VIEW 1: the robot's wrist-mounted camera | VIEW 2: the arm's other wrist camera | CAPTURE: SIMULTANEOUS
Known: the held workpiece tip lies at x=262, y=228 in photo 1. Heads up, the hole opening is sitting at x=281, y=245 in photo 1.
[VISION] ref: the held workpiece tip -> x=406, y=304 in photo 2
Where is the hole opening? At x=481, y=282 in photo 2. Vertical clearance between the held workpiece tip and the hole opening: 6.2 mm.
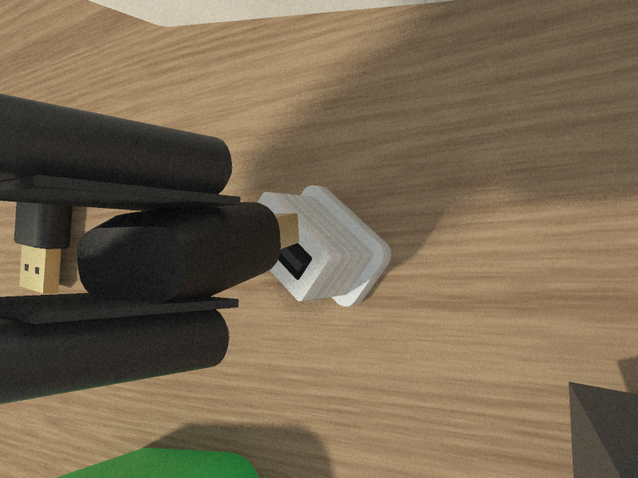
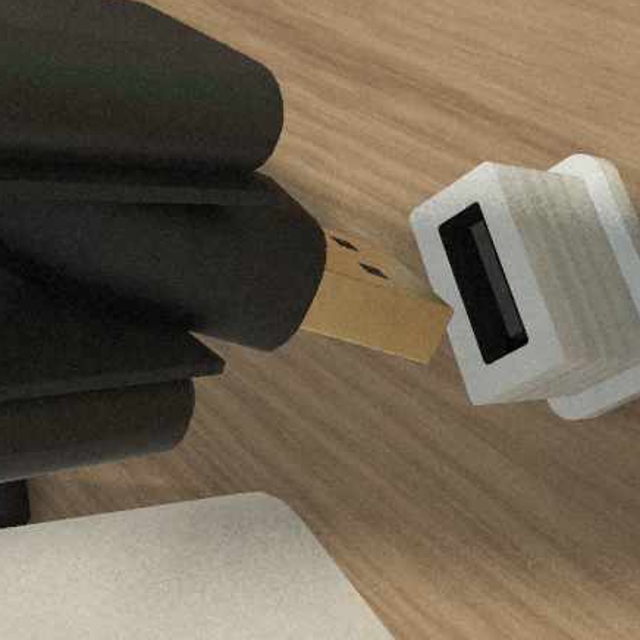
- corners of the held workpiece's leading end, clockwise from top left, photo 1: x=225, y=215, x=298, y=212, x=300, y=242, x=227, y=244
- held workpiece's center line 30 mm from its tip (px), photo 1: x=147, y=259
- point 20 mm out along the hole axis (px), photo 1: x=187, y=246
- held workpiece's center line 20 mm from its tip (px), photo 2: x=168, y=227
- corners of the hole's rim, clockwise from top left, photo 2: x=436, y=226, x=477, y=200, x=530, y=342, x=485, y=366
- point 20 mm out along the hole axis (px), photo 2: x=291, y=275
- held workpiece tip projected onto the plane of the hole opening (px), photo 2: x=459, y=304
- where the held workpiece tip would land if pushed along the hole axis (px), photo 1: x=287, y=229
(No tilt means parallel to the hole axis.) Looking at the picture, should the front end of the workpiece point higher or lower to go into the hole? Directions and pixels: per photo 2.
higher
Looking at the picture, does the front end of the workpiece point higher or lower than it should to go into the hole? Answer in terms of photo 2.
lower
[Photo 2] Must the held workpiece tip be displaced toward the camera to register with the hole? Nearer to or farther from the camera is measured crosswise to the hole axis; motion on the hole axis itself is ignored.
yes
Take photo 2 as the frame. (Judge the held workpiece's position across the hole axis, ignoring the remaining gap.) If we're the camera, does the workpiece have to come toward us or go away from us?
toward us
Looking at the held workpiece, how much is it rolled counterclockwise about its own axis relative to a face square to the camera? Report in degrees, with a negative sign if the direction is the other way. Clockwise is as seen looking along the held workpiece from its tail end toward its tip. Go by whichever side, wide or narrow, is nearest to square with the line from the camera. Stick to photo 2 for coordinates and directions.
-15.0
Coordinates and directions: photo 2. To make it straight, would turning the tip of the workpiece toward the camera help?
No
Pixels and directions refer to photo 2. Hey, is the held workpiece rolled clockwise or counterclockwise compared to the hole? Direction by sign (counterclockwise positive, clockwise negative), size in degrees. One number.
+38.9
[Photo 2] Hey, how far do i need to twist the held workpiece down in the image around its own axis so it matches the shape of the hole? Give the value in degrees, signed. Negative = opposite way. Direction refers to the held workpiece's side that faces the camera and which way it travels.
+38.9
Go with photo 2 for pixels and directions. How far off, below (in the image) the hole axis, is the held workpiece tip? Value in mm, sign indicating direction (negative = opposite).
+1.8
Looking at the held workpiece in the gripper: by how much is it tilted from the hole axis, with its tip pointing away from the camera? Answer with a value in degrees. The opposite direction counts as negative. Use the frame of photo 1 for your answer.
+17.3
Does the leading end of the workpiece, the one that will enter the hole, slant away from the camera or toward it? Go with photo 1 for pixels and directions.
away
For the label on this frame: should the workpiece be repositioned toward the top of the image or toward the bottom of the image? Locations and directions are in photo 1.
Bottom
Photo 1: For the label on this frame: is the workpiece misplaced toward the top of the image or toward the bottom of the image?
Top
